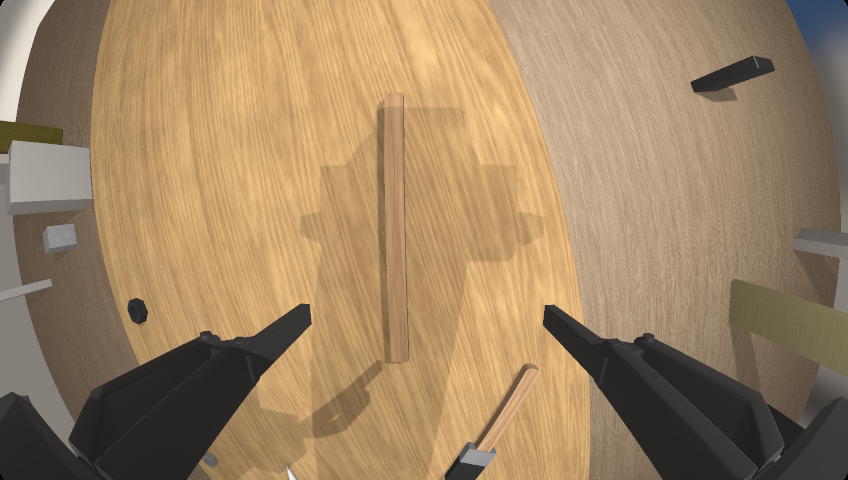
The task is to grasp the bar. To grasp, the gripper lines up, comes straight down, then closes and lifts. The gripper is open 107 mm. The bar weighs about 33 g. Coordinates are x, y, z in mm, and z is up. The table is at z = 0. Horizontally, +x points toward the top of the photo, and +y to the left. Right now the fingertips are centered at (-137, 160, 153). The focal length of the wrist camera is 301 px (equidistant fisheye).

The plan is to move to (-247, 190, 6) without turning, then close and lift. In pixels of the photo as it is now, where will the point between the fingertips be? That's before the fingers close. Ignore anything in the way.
(397, 366)

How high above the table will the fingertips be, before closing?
6 mm

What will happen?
The fingers miss it, and close on air.

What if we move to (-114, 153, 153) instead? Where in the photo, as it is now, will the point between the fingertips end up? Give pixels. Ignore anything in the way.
(445, 267)

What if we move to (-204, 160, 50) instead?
(427, 349)

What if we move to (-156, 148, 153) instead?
(453, 355)

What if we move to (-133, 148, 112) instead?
(448, 286)
